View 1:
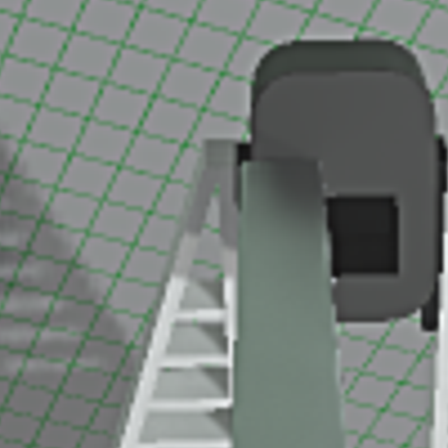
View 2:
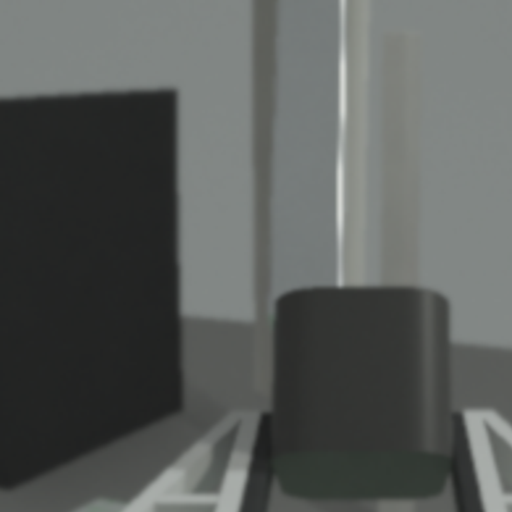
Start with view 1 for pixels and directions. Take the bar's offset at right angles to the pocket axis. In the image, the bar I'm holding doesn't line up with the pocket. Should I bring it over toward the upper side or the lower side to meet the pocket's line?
lower
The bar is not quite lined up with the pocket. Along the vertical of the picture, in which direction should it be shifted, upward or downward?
Downward
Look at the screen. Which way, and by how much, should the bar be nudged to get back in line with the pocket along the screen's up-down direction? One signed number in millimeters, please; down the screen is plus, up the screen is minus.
+4.7 mm
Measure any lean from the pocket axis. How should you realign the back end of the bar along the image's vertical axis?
Tilt it up
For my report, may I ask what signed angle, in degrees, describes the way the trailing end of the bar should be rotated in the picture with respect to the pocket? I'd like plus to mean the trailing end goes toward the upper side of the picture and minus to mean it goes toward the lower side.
+3°
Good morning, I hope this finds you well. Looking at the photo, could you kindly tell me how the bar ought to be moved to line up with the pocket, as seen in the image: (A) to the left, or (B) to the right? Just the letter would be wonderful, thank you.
B
